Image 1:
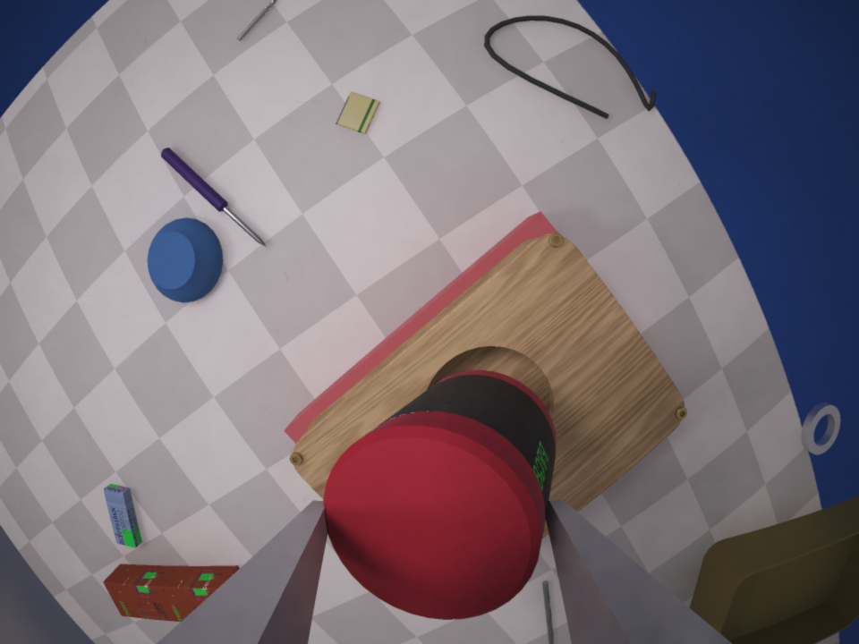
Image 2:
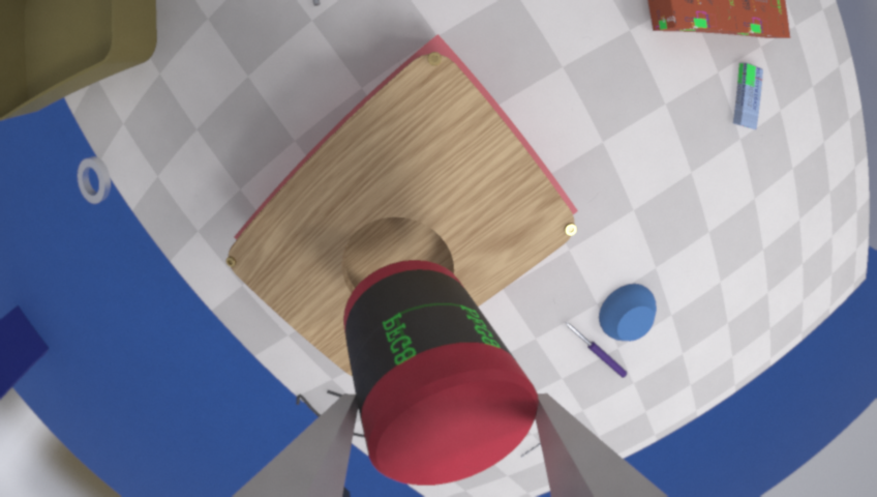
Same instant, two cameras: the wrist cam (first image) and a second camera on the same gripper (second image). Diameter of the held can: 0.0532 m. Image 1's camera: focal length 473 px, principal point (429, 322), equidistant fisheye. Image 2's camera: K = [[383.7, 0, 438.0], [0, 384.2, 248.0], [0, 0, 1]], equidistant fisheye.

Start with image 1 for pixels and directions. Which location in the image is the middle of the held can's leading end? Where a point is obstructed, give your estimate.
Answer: (481, 442)
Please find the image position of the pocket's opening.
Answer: (489, 411)
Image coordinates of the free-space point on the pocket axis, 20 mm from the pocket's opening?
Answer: (495, 427)
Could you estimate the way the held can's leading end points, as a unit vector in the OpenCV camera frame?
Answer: [0.30, -0.09, 0.95]
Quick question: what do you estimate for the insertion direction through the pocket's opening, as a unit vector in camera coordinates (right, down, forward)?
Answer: [0.00, -0.12, 0.99]
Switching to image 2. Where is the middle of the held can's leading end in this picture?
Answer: (405, 314)
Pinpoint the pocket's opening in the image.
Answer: (397, 271)
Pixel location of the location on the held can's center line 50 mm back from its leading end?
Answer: (442, 400)
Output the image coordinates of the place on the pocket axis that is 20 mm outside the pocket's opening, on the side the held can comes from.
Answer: (392, 291)
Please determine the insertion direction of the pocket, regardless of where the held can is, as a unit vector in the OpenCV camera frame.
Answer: [0.01, -0.41, 0.91]
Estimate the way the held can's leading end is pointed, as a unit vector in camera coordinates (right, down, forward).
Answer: [-0.30, -0.41, 0.86]
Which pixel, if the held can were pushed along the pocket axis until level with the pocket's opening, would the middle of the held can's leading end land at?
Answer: (411, 272)
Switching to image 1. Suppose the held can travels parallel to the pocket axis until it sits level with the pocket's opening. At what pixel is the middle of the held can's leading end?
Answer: (472, 409)
